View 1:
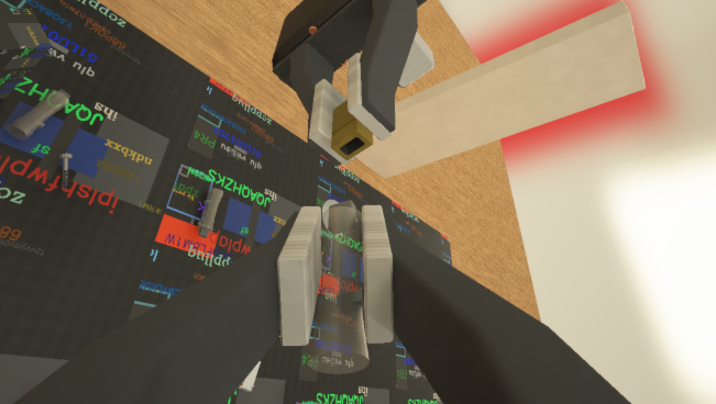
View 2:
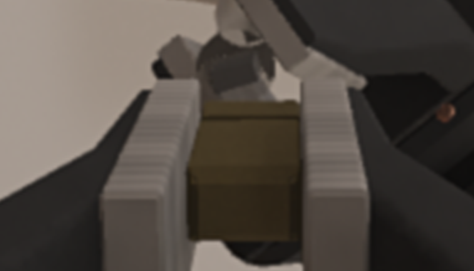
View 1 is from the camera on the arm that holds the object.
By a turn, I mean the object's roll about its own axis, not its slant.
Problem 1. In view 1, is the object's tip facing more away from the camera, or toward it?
Away

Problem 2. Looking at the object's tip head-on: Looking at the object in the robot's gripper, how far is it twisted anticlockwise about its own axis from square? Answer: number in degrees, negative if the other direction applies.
-23

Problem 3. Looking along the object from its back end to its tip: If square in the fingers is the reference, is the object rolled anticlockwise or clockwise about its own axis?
Anticlockwise

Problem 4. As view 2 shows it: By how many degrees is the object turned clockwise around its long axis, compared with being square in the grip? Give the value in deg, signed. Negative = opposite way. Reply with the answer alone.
23
